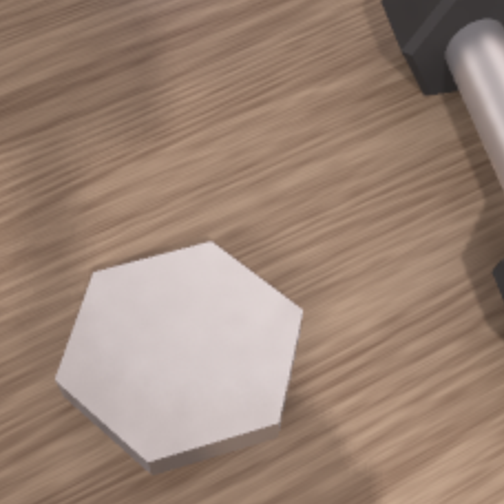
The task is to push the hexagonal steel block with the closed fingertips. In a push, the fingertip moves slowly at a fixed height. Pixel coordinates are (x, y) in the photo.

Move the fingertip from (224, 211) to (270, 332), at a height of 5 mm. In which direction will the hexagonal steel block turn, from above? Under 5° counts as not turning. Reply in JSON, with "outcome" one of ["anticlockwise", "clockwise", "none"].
{"outcome": "clockwise"}
